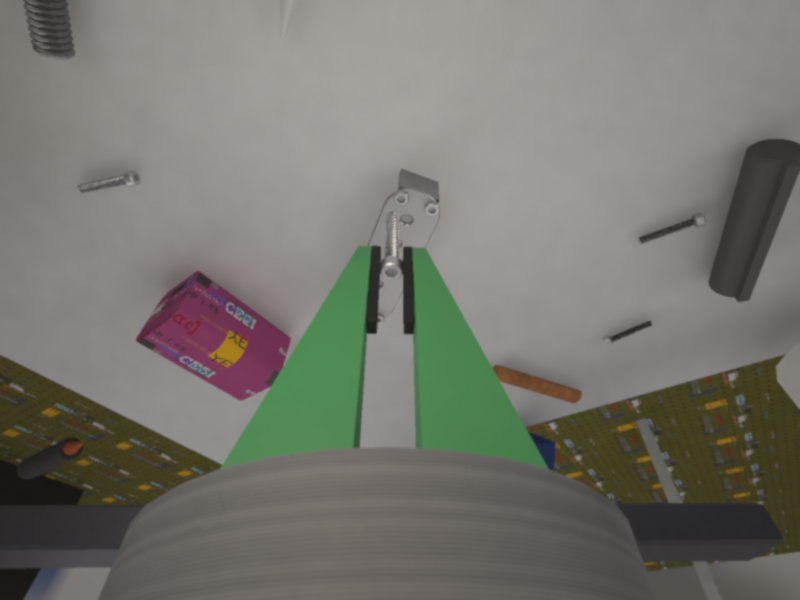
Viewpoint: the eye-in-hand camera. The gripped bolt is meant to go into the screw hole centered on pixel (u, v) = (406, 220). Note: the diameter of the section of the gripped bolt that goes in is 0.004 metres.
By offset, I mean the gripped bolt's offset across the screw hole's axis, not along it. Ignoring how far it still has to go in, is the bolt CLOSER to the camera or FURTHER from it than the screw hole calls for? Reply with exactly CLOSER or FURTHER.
CLOSER
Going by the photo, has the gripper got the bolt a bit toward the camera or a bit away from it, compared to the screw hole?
A bit toward the camera, 29 mm.
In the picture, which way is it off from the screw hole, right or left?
left
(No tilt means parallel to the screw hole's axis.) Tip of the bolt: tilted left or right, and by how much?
Left by 2°
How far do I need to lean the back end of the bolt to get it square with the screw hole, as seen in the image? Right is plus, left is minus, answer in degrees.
-2°
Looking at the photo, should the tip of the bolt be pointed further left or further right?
It should be pointed further right.
